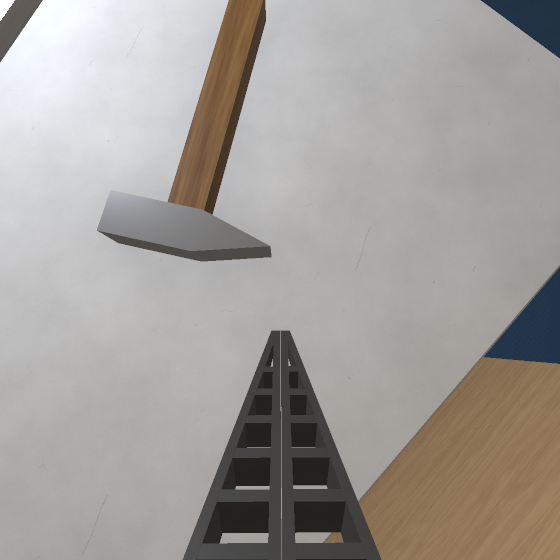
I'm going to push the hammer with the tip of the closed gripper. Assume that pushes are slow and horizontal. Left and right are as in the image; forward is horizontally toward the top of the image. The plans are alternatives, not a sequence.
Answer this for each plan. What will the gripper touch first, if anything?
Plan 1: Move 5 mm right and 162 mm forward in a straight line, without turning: Nothing
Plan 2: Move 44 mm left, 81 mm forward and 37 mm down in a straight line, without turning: The hammer
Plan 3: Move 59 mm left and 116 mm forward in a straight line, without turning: Nothing
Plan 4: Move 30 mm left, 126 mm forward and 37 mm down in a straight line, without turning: Nothing
